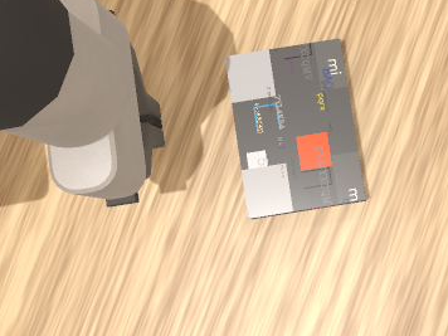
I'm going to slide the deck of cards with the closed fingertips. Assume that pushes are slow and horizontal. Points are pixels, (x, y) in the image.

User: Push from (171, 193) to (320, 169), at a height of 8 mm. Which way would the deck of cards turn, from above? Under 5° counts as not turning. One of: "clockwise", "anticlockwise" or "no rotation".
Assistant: anticlockwise
